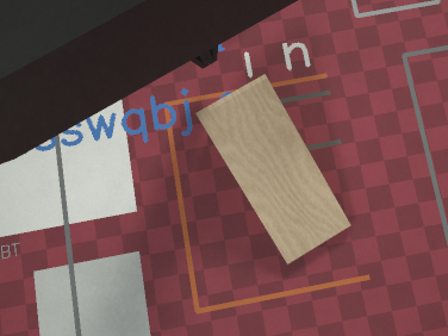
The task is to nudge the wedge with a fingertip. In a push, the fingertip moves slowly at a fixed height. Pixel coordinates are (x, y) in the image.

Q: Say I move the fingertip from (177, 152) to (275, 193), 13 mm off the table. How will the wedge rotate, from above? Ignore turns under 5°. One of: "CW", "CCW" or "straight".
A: CCW
